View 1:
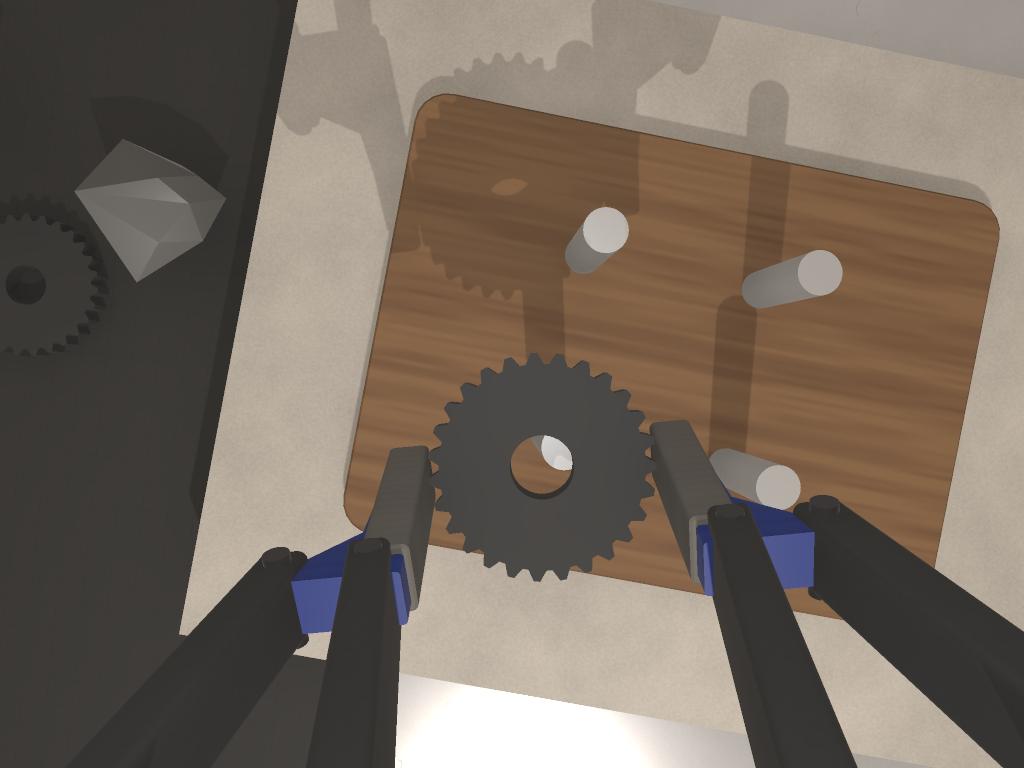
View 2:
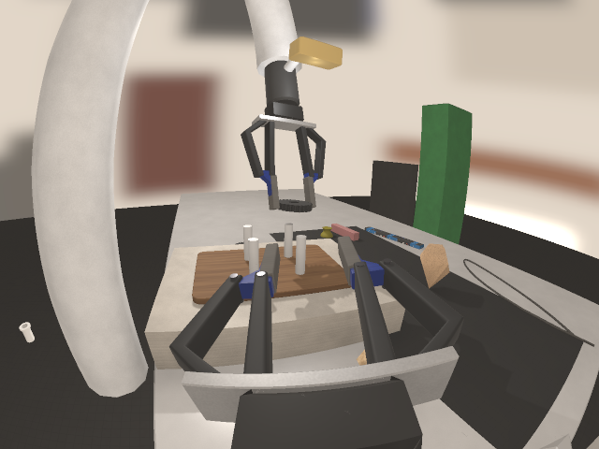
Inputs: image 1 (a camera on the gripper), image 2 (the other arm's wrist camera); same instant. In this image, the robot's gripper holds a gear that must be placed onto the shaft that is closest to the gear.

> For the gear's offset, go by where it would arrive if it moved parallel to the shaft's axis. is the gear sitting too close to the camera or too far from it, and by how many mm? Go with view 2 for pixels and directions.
too far from the camera, 4 mm

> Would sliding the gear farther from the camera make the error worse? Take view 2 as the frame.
Yes

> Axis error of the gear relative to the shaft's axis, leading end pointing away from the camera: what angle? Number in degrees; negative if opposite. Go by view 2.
-2

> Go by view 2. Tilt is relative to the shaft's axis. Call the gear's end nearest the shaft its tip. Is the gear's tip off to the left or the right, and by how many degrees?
The left, 3°

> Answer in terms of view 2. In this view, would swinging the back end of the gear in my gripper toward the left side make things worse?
No
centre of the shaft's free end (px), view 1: [564, 447]
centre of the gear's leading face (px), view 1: [541, 463]
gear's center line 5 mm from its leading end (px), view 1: [541, 465]
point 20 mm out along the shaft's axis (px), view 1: [573, 456]
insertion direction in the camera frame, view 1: [-0.04, -0.02, 1.00]
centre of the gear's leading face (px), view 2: [293, 208]
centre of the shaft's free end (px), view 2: [288, 224]
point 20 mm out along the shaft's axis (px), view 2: [289, 208]
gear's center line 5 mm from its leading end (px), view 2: [293, 204]
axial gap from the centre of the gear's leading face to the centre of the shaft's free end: 19 mm
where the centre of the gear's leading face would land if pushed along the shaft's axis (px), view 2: [292, 223]
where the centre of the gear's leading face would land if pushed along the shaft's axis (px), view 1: [535, 454]
